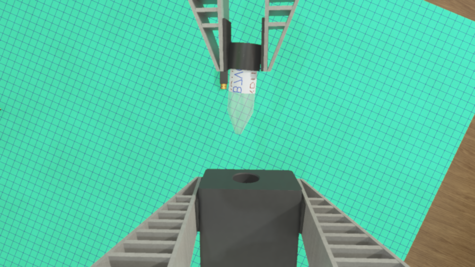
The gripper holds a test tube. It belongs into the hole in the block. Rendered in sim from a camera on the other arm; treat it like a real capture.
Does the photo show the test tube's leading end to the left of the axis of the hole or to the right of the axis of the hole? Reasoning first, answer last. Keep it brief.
Tip at (238, 133), hole at (245, 177)
Gap along the axis ≈ 22.6 mm
Pushed straight in, it lands at (237, 175)
Its miss has a component of 8.2 px to the left
Scale that way ≈ 1.93 px/mm
Offset = 8.2 / 1.93 = 4.2 mm
So: Left
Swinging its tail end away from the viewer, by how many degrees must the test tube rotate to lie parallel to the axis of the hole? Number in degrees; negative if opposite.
+3
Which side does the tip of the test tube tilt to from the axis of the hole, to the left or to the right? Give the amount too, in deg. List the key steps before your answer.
Tip at (238, 133)
30 mm back along its center line: (243, 72)
If it were straight, that would be at (238, 72)
The difference has a component of 4.7 px to the right
At about 2.1 px/mm, that's 4.7 / 2.1 = 2.2 mm
Its tail end leans asin(2.2 / 30) = 4° that way, so its tip points to the left
So: 4 degrees left
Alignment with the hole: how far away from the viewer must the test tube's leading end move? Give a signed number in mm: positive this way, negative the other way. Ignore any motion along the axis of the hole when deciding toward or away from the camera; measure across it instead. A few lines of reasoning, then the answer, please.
Tip at (238, 133), hole at (245, 177)
Gap along the axis ≈ 22.6 mm
Pushed straight in, it lands at (237, 175)
Its miss has a component of 1.7 px away from the viewer
Scale that way ≈ 0.71 px/mm
Offset = 1.7 / 0.71 = 2.4 mm
So: -2.4
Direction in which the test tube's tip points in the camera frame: [-0.08, 0.96, 0.26]
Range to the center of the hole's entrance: 13.4 cm
